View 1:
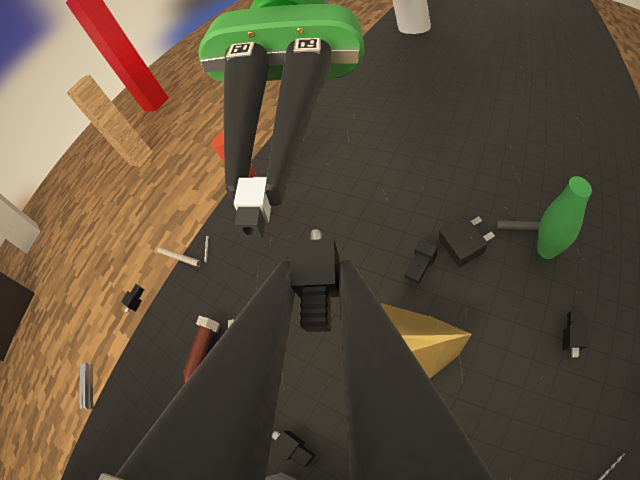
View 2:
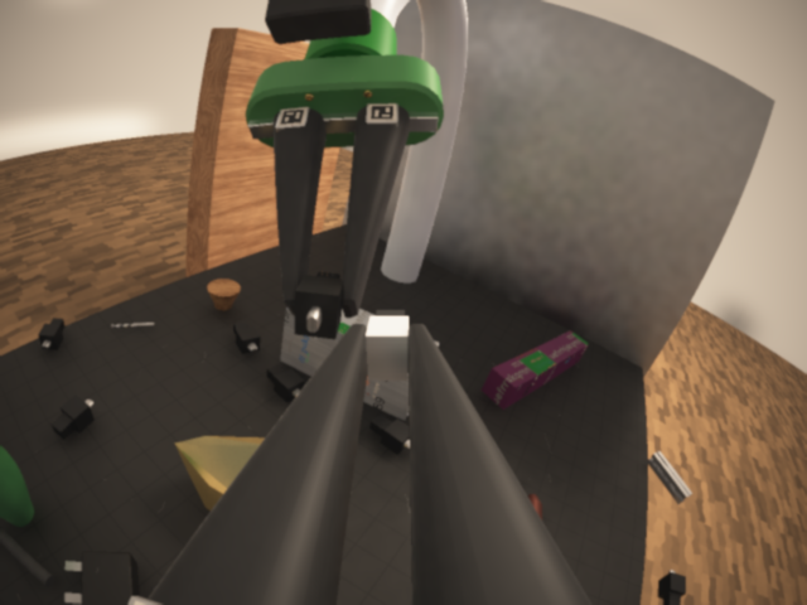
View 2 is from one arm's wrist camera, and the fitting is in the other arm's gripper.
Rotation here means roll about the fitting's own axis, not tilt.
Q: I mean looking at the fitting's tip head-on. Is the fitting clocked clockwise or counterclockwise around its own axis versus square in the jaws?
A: clockwise
